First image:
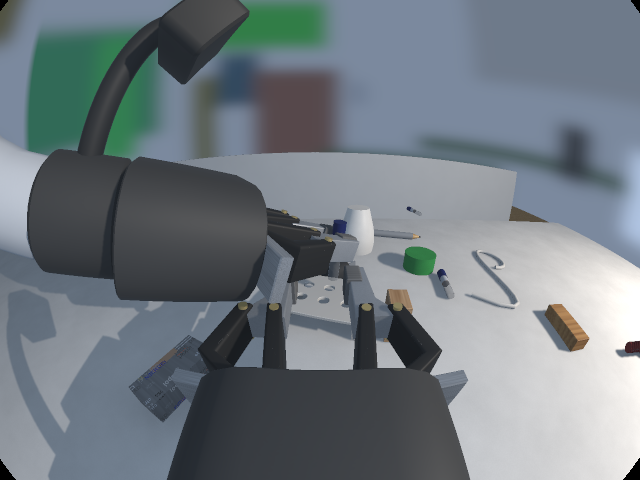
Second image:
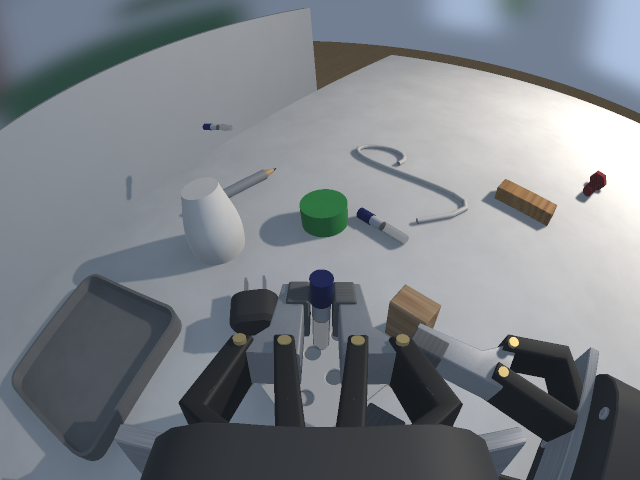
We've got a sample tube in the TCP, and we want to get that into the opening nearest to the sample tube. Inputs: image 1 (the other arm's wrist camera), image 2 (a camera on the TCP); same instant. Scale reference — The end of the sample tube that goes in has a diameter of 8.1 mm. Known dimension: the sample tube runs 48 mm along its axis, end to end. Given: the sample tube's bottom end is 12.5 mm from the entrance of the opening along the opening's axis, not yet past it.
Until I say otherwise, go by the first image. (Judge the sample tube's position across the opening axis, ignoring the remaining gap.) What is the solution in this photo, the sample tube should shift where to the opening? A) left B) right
A
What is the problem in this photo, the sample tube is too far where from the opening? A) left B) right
B
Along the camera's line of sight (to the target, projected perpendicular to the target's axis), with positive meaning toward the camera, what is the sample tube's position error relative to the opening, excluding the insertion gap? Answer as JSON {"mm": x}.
{"mm": 5.4}
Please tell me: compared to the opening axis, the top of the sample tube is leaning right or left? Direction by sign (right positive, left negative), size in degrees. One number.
5
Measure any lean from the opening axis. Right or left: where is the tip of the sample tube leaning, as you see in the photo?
left
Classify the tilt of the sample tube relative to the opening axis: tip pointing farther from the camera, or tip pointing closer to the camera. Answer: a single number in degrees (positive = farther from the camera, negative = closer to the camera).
1
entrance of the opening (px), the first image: (329, 287)
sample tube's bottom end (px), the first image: (332, 278)
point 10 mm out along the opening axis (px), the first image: (329, 277)
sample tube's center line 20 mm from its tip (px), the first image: (335, 256)
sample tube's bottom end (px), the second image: (321, 343)
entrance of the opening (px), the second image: (312, 352)
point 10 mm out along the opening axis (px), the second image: (310, 343)
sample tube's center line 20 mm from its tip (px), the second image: (321, 320)
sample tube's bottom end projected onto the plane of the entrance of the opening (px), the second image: (322, 355)
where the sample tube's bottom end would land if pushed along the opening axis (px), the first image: (332, 291)
